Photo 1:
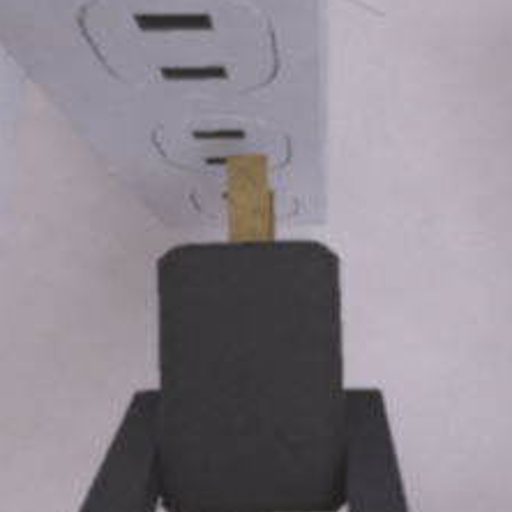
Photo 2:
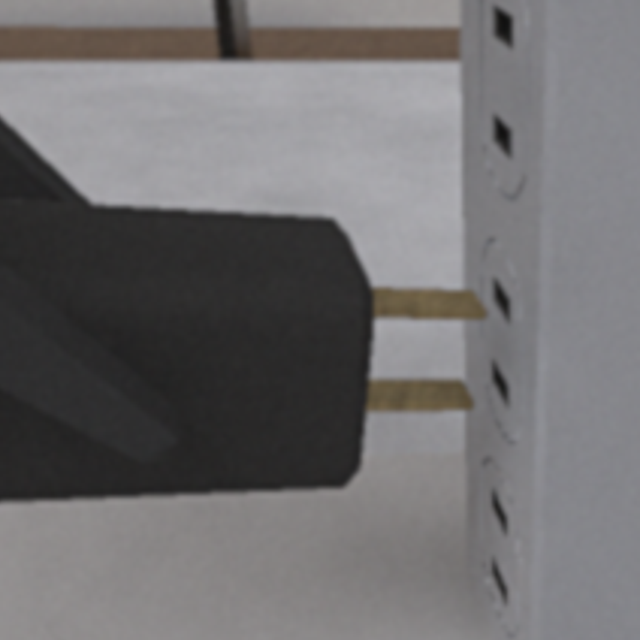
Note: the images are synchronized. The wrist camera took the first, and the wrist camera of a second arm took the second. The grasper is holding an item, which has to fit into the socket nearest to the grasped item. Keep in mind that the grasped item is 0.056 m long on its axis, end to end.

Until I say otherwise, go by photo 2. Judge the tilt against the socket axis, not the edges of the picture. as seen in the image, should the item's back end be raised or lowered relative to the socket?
it should be lowered.

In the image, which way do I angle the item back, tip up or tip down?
Tip up

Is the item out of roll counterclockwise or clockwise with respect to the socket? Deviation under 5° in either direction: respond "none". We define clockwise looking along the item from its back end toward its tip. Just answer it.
none

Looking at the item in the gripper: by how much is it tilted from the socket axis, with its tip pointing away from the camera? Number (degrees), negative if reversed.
+4.6

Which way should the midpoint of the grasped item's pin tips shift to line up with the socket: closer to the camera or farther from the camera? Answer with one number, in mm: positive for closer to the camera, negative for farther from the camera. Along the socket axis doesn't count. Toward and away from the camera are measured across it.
-5

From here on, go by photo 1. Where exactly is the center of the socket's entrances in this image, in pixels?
(224, 148)

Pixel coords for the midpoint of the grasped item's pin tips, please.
(251, 174)

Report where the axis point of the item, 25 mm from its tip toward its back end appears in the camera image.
(255, 323)

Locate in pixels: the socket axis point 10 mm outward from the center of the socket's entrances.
(225, 209)

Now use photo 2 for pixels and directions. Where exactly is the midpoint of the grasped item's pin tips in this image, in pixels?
(474, 350)

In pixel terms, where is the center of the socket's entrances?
(500, 342)

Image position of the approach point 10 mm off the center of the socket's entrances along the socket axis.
(427, 350)

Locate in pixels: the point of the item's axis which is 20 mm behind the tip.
(316, 349)

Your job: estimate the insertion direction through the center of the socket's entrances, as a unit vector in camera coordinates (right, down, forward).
[0.95, -0.12, 0.30]

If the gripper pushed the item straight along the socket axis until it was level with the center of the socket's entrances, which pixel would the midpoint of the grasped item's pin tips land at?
(510, 346)

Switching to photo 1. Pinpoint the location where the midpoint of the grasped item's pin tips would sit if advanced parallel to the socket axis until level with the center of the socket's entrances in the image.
(251, 144)

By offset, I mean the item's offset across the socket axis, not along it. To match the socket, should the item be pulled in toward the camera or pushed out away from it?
Pushed out

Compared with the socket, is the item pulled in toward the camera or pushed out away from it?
Pulled in
